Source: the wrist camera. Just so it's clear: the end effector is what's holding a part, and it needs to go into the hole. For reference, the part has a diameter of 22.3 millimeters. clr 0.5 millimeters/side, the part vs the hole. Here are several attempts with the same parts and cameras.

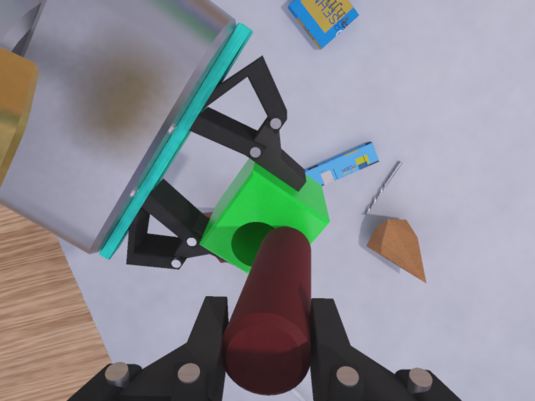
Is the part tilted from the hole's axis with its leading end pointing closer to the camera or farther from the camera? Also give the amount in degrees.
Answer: farther, 11°
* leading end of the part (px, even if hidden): (285, 249)
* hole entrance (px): (257, 245)
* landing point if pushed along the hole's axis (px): (285, 247)

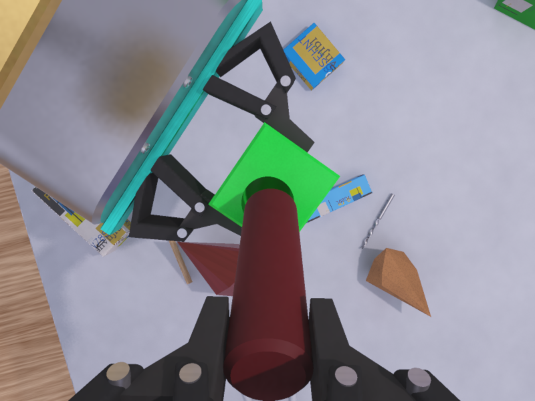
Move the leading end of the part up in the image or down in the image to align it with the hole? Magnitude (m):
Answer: up, 0.0020 m
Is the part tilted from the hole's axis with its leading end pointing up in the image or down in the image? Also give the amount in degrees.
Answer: up, 19°
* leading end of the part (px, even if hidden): (270, 209)
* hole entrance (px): (267, 202)
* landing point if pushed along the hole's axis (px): (270, 207)

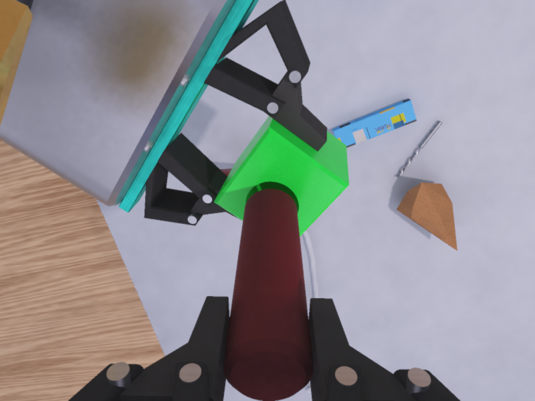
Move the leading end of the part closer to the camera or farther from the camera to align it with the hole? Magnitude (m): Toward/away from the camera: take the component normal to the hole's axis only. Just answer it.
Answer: closer, 0.0001 m
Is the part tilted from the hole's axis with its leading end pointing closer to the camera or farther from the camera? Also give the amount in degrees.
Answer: farther, 3°
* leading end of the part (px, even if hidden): (270, 209)
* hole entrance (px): (272, 205)
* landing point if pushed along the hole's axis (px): (271, 205)

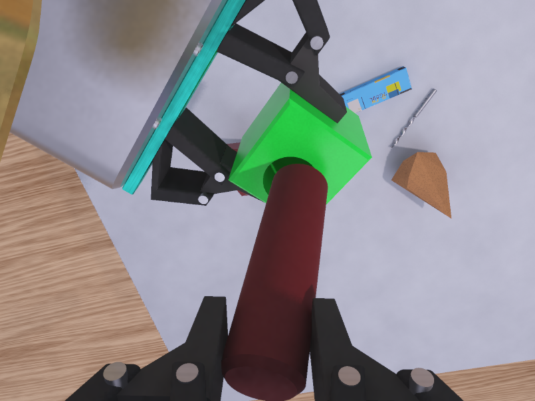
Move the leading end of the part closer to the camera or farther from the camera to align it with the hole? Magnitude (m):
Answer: farther, 0.0017 m
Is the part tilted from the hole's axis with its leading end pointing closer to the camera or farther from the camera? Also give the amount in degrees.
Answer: closer, 8°
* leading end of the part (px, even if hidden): (300, 183)
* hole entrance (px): (290, 181)
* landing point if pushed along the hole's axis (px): (300, 178)
